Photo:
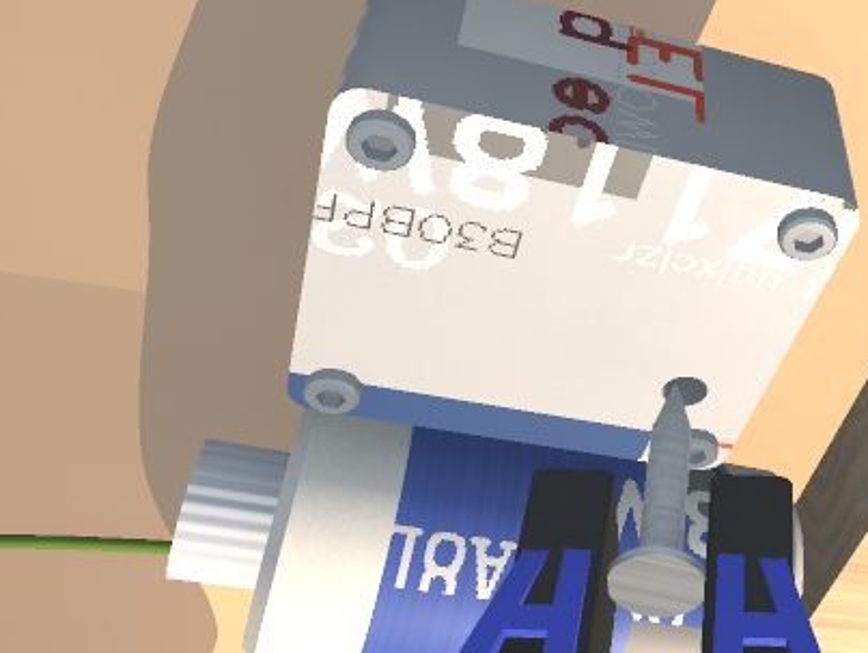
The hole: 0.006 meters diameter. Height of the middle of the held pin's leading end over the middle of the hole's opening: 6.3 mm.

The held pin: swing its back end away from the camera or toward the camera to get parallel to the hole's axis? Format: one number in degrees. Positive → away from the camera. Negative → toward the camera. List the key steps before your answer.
Tip at (675, 387)
20 mm back along its center line: (662, 524)
If it were straight, that would be at (679, 535)
The difference has a component of 10.7 px toward the camera
At about 5.21 px/mm, that's 10.7 / 5.21 = 2.1 mm
Its back end leans asin(2.1 / 20) = 6° that way, so its tip points away from the camera
So: 6

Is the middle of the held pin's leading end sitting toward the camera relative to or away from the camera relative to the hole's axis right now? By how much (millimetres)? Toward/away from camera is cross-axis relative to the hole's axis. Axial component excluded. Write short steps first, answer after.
Tip at (675, 387), hole at (684, 391)
Gap along the axis ≈ 6.3 mm
Pushed straight in, it lands at (674, 347)
Its miss has a component of 44.4 px toward the camera
Scale that way ≈ 5.1 px/mm
Offset = 44.4 / 5.1 = 8.7 mm
So: Toward, 8.7 mm

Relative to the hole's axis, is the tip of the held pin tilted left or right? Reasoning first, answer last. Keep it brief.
Tip at (675, 387)
20 mm back along its center line: (662, 524)
If it were straight, that would be at (679, 535)
The difference has a component of 16.0 px left
At about 9.42 px/mm, that's 16.0 / 9.42 = 1.7 mm
Its back end leans asin(1.7 / 20) = 5° that way, so its tip points right
So: Right
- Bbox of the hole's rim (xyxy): [661, 376, 707, 405]
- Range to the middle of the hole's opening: 15.0 cm
